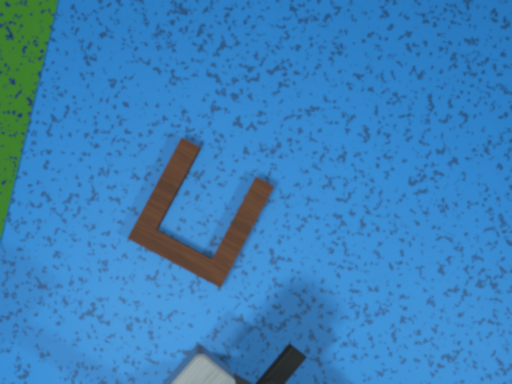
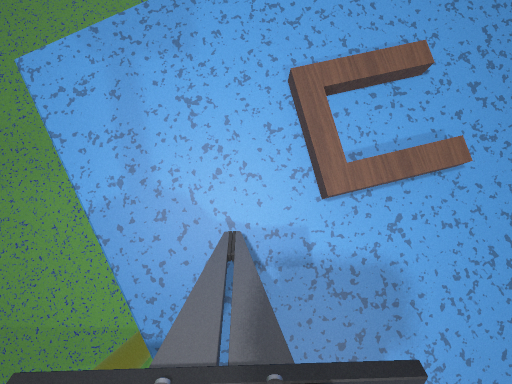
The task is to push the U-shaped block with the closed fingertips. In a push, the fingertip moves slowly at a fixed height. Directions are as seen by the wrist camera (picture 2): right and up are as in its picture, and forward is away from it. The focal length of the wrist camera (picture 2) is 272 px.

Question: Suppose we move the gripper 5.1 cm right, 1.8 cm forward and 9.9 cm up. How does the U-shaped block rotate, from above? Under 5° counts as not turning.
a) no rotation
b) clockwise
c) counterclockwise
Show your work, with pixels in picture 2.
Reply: The push goes from (232, 234) to (310, 82).
In picture 2, it goes mostly up.
The center of mass is at (362, 121).
The push's line passes left of the center of mass.
Pushing up, left of the center of mass, turns it clockwise.
Answer: b
